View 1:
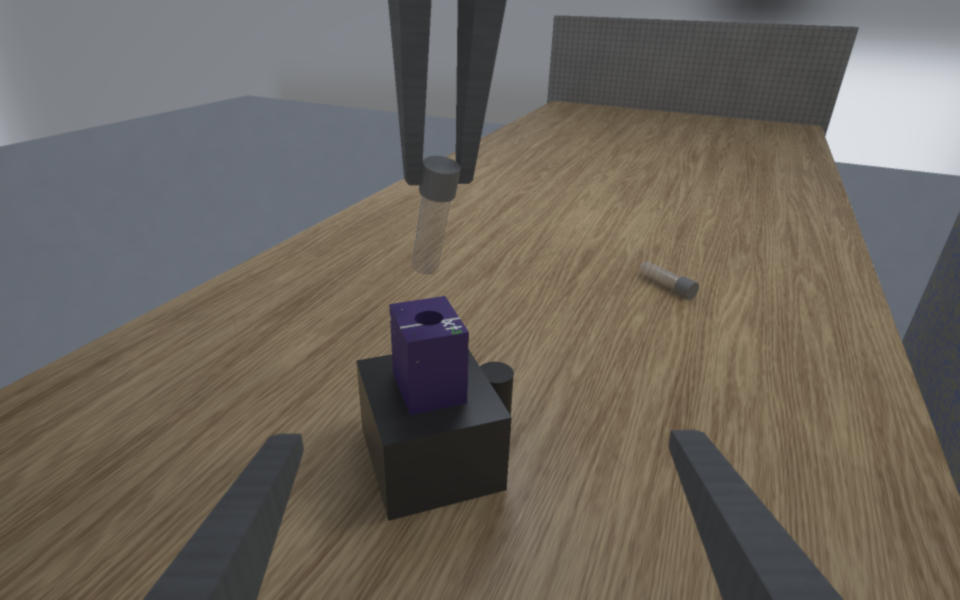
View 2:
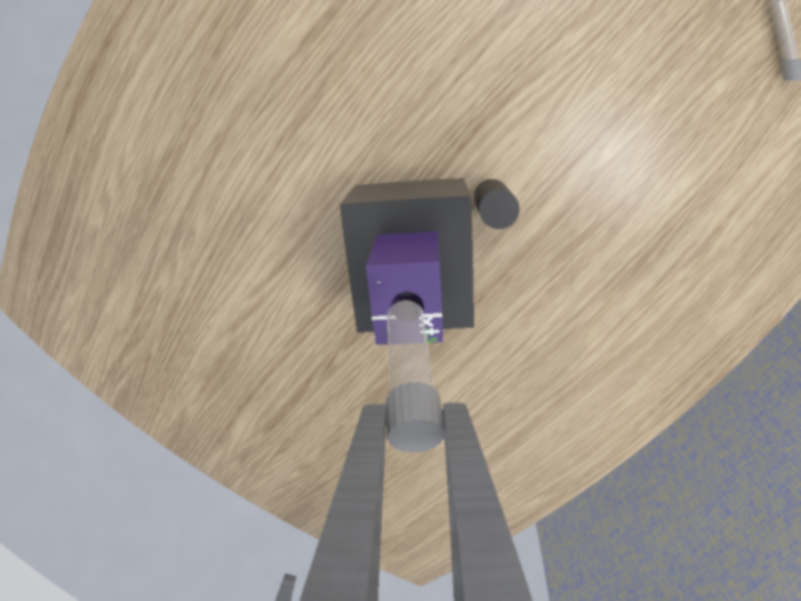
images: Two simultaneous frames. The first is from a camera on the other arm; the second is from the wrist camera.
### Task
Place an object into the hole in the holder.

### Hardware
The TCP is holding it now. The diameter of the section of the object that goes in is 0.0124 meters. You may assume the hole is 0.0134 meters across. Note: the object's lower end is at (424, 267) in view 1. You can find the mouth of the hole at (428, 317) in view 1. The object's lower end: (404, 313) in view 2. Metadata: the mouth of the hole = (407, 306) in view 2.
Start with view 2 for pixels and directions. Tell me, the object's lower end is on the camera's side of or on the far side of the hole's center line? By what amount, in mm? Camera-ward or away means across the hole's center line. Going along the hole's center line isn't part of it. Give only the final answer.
8.1 mm to the camera's side
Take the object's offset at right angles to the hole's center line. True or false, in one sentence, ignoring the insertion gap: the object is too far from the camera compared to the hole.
False, it is not too far from the camera.
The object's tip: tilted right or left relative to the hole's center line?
left
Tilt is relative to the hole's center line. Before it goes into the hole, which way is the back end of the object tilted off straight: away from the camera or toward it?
The back end is tilted 12° away from the camera.
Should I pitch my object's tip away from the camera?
Yes.
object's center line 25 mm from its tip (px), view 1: (432, 220)
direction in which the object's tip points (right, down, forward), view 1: [-0.18, 0.77, 0.62]
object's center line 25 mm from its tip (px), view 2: (409, 365)
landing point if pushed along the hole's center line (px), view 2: (407, 287)
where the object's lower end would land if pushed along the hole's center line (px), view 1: (425, 309)
